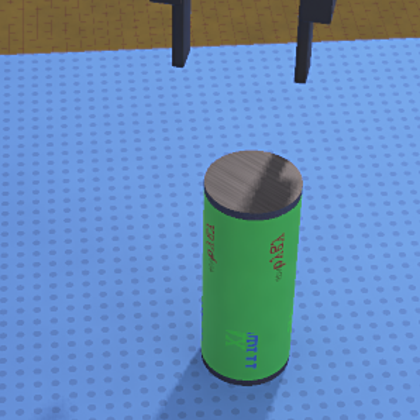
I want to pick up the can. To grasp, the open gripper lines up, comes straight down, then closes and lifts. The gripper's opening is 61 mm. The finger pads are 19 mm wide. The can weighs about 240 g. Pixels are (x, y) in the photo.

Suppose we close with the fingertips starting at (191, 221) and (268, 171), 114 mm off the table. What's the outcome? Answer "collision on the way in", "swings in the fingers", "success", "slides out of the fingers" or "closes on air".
success
